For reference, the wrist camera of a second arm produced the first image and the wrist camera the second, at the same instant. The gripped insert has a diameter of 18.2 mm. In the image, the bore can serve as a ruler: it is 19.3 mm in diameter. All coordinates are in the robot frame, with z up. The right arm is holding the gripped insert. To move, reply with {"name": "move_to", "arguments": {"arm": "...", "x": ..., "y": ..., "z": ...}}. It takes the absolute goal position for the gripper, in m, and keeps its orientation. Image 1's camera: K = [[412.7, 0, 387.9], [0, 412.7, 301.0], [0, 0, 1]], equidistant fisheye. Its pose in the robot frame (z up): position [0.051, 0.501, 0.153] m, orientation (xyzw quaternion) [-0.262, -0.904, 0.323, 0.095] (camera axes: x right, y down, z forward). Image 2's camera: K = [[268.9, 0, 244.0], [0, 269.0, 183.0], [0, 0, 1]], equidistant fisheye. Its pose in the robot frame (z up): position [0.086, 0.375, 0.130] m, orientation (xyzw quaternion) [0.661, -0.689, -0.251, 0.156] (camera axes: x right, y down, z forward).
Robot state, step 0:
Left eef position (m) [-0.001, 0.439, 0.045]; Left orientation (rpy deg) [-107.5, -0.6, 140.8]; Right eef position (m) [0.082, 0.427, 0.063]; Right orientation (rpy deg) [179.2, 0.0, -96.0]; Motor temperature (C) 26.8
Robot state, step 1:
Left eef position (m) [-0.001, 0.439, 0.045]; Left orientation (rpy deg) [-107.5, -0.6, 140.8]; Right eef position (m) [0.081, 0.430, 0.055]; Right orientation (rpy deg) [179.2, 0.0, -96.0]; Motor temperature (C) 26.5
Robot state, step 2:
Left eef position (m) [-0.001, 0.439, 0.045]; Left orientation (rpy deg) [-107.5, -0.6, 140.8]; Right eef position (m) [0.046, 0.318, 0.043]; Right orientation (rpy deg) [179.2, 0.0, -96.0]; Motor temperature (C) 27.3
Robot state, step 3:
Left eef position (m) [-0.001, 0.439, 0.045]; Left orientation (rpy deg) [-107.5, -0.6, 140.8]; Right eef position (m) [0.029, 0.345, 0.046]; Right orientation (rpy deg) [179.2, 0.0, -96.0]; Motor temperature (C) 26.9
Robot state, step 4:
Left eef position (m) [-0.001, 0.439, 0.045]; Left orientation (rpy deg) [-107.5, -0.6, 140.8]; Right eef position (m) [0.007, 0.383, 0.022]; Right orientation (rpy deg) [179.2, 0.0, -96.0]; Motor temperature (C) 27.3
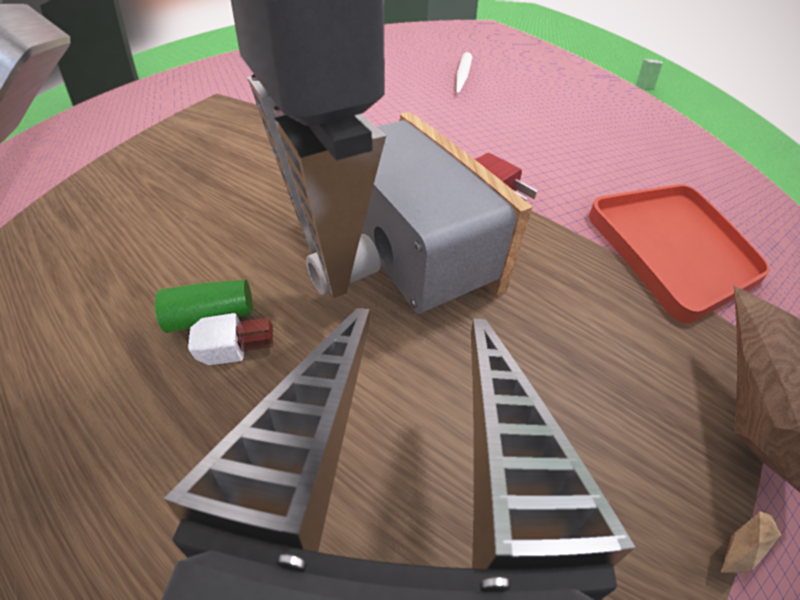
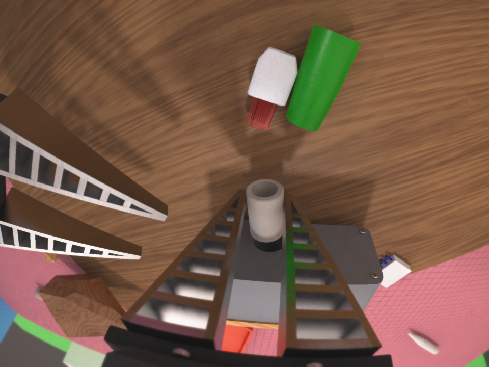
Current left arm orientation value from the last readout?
[-107.5, -0.6, 140.8]
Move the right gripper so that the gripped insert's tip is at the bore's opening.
{"name": "move_to", "arguments": {"arm": "right", "x": -0.001, "y": 0.382, "z": 0.021}}
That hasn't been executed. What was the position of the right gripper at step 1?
[0.081, 0.430, 0.055]
